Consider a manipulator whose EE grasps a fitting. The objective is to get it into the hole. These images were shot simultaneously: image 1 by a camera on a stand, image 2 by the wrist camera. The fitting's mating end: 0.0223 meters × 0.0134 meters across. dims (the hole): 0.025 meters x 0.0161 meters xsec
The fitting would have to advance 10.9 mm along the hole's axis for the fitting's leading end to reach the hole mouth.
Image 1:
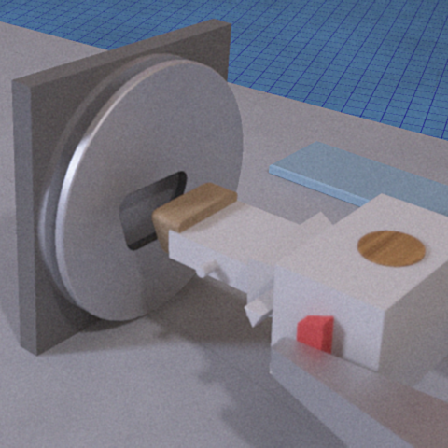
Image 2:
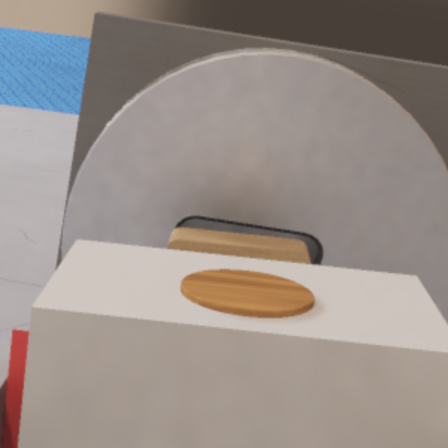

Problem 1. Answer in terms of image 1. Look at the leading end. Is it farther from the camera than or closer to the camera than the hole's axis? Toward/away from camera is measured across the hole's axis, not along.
Closer
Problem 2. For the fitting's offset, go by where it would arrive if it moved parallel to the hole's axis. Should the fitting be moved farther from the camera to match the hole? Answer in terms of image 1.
Yes
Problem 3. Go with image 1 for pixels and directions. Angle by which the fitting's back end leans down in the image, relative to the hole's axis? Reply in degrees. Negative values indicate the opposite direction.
-1
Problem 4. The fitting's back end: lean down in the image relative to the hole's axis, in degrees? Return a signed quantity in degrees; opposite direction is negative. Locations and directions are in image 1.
-1
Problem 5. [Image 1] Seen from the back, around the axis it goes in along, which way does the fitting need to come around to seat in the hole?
Clockwise
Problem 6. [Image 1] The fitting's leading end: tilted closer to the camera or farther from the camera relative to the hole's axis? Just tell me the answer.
Farther
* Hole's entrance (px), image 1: (153, 212)
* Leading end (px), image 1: (180, 218)
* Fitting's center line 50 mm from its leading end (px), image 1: (349, 290)
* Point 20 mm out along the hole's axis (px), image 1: (213, 239)
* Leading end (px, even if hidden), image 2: (235, 272)
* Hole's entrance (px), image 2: (243, 273)
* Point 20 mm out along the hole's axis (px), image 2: (246, 313)
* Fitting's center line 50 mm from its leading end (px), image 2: (233, 394)
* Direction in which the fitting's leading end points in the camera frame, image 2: [0.03, 0.00, 1.00]
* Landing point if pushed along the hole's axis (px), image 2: (234, 253)
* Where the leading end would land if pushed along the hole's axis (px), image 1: (148, 204)
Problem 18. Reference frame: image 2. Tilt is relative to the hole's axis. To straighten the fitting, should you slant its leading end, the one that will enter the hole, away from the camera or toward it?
toward
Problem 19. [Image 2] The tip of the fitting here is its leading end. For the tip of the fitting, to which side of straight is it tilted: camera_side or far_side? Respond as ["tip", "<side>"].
["tip", "far_side"]
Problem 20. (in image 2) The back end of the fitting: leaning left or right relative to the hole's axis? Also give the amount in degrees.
Left, 1 degree
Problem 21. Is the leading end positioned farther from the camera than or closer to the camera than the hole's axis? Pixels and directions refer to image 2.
Closer
